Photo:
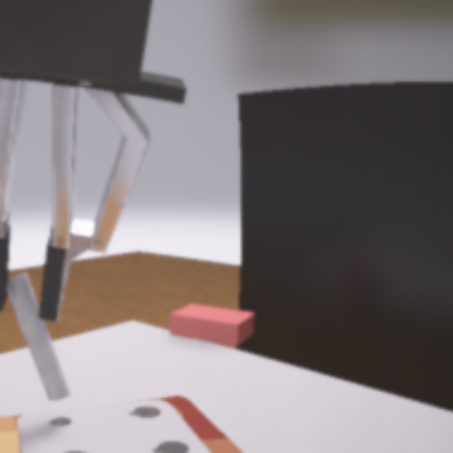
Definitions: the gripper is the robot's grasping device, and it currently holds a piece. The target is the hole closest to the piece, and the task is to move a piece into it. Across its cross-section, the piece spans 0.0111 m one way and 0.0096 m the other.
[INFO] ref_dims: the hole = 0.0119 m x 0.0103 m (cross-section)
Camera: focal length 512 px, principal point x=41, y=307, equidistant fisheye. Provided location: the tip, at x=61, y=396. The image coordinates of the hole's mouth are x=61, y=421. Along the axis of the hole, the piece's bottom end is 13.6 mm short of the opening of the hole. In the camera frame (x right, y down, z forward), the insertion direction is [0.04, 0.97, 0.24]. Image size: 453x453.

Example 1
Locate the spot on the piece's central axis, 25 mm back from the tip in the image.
x=43, y=348
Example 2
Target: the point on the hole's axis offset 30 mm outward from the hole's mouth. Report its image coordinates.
x=59, y=364
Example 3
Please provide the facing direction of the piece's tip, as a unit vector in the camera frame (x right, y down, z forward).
[0.35, 0.93, 0.09]
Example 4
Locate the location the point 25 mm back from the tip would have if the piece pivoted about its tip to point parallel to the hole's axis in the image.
x=59, y=347
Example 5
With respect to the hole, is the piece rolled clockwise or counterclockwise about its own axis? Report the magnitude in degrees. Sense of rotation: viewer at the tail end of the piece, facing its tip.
Hard to tell from this view: somewhere between 21° clockwise and 19° counterclockwise. A closer look or another angle would help.
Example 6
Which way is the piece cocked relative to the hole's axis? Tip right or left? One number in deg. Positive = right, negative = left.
+18
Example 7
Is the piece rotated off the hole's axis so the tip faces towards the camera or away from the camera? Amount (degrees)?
8° towards
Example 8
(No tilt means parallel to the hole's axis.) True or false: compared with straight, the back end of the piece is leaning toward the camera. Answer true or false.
false
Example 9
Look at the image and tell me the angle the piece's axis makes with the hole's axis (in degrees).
19
